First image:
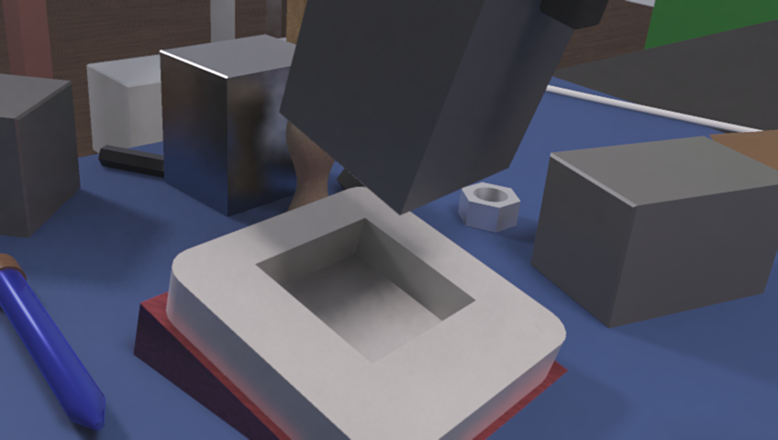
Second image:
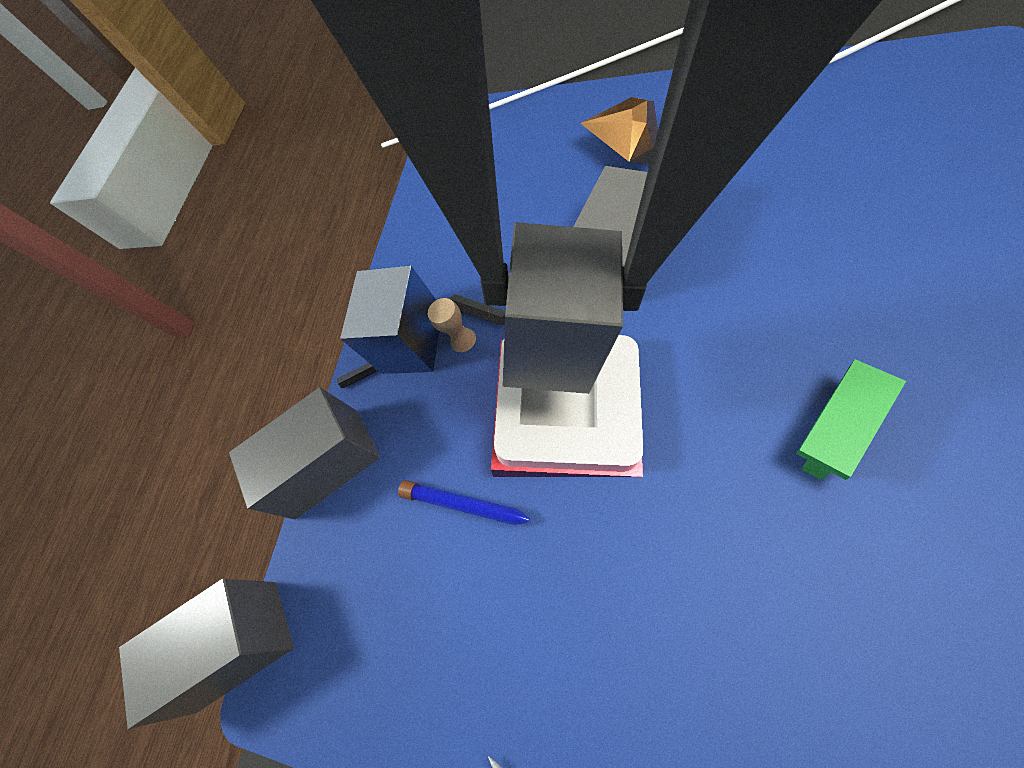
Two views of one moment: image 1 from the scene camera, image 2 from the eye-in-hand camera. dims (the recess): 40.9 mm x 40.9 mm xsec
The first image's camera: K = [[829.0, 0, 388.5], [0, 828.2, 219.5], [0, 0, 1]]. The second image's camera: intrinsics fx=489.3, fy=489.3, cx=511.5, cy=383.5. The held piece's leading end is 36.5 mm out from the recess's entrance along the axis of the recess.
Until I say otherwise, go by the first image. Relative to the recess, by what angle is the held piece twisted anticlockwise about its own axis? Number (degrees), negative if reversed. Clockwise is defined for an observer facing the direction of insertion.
-1
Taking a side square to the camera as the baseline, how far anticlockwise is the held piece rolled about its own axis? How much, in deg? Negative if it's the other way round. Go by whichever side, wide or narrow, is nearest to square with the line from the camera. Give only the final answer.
-33
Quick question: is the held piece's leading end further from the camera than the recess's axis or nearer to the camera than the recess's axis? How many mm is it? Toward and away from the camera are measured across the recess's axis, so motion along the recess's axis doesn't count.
8 mm further
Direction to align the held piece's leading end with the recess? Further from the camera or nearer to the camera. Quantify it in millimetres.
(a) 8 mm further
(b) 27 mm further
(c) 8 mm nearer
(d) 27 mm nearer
c
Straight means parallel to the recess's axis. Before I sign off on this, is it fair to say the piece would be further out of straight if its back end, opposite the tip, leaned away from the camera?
No
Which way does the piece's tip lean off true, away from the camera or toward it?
Away
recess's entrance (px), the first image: (368,282)
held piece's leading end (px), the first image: (396,143)
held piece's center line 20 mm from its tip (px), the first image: (422,71)
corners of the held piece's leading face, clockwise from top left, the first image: (282,115), (393,85), (503,169), (398,215)
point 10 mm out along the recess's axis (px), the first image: (377,252)
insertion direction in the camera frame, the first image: [-0.25, 0.80, 0.55]
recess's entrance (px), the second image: (559,390)
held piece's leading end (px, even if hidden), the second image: (547,351)
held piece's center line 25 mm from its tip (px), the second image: (553,326)
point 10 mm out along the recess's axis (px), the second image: (559,383)
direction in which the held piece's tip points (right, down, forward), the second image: [-0.03, 0.37, 0.93]
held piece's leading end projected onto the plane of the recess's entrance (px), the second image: (546,382)
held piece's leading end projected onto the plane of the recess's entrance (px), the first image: (361,261)
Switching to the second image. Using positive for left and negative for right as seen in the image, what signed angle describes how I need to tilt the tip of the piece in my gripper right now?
-5°
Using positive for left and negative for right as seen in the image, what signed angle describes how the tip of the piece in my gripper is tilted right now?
5°
